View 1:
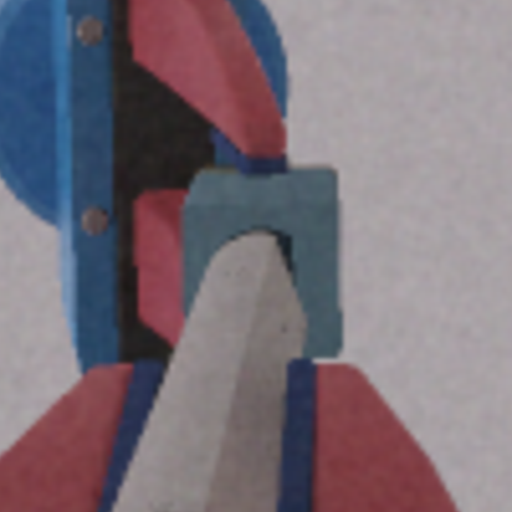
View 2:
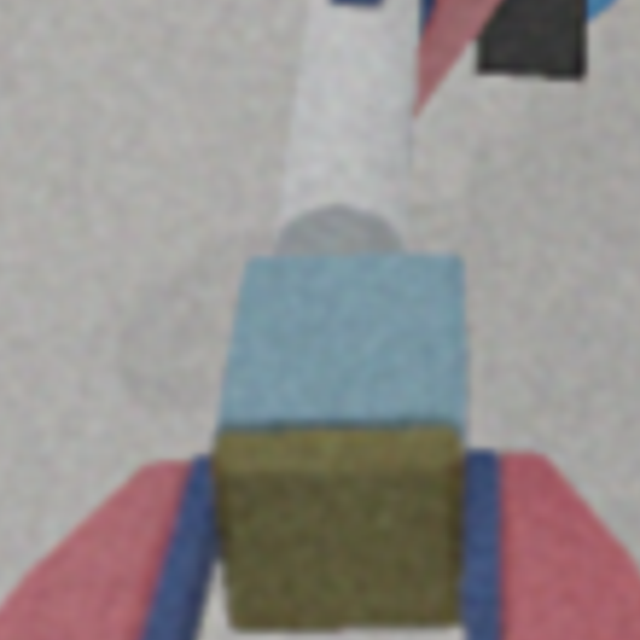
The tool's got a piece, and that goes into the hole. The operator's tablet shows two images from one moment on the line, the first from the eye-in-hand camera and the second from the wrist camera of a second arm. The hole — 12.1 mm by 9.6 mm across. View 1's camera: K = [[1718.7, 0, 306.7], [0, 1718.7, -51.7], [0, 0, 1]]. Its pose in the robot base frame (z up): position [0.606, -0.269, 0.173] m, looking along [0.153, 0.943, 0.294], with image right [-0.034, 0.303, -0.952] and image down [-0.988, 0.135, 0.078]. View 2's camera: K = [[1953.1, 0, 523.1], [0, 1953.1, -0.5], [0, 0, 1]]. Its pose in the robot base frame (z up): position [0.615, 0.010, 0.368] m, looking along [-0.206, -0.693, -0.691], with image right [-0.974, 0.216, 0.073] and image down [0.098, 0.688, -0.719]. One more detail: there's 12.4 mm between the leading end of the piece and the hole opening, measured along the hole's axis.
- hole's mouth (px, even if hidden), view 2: [358, 344]
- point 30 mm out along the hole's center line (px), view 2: [375, 150]
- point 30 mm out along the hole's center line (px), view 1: [251, 360]
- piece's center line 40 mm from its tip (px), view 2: [362, 30]
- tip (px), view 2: [339, 260]
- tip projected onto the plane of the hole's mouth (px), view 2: [330, 347]

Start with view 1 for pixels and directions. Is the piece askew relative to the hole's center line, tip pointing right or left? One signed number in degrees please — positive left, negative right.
-2

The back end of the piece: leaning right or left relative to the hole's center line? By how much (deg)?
left, 2 degrees

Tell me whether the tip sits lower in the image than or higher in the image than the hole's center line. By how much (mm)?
higher, 2.3 mm

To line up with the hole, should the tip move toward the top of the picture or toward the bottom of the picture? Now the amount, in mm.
down, 2.3 mm
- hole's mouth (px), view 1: [261, 281]

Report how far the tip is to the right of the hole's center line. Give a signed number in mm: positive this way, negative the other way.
0.2
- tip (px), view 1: [260, 289]
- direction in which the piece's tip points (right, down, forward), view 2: [0.02, 0.49, -0.87]
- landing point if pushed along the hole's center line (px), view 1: [263, 261]
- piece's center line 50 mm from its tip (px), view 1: [217, 456]

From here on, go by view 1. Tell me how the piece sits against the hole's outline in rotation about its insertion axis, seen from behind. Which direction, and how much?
Counterclockwise, 20 degrees

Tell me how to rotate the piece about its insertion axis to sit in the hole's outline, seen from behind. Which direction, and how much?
Clockwise, 20 degrees
